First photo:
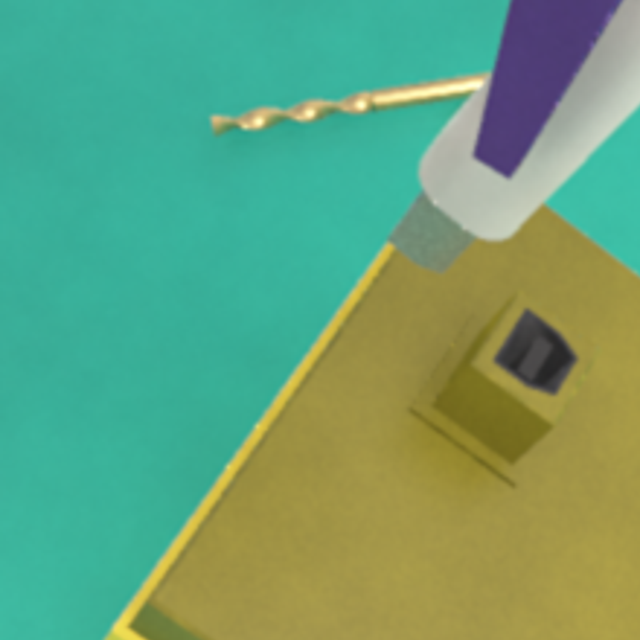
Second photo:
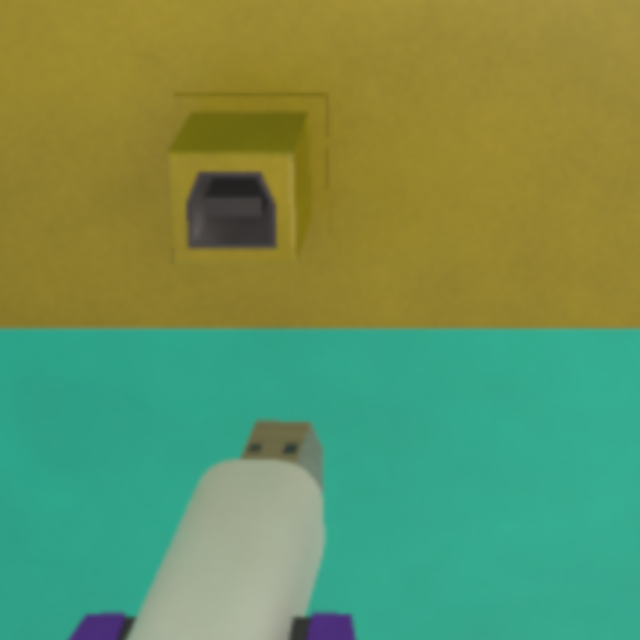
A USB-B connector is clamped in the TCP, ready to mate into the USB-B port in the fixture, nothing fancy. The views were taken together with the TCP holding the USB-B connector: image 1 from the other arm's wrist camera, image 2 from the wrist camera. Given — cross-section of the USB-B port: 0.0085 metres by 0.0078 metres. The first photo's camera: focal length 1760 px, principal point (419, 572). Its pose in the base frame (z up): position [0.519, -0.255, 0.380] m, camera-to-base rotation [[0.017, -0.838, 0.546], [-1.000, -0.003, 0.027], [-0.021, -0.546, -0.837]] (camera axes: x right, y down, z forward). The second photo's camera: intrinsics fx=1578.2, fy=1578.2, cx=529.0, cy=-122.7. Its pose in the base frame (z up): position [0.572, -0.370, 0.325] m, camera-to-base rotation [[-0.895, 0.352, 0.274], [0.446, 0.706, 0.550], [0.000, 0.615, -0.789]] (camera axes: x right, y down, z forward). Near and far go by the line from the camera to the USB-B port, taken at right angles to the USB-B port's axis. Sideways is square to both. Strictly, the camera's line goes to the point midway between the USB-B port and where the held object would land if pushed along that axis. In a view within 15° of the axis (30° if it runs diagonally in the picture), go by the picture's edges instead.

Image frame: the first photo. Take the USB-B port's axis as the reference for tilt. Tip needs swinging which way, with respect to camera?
Away from the camera.
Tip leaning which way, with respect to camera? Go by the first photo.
Toward the camera.
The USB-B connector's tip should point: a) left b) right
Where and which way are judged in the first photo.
b
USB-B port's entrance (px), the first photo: (538, 355)
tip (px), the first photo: (426, 239)
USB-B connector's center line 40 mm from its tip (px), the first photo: (610, 34)
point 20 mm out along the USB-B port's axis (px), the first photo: (613, 280)
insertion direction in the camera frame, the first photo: [-0.37, 0.32, 0.87]
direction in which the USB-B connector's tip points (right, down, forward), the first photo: [-0.43, 0.32, 0.84]
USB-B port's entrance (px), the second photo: (231, 210)
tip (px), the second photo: (284, 453)
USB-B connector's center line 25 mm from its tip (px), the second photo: (229, 601)
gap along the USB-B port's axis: 15.0 mm
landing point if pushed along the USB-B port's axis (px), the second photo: (304, 378)
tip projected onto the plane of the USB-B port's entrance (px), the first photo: (379, 299)
